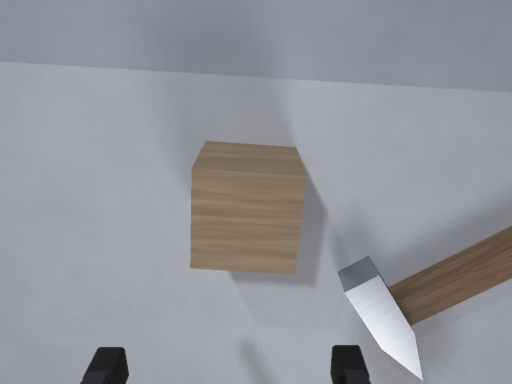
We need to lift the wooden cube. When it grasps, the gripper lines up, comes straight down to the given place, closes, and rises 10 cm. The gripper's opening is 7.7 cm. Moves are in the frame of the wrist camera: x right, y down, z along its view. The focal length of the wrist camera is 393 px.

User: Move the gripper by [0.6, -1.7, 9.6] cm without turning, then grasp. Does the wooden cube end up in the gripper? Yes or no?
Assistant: No

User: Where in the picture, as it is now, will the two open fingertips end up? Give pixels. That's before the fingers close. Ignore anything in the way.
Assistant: [186, 267] and [310, 266]

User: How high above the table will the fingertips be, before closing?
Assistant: 3.8 cm
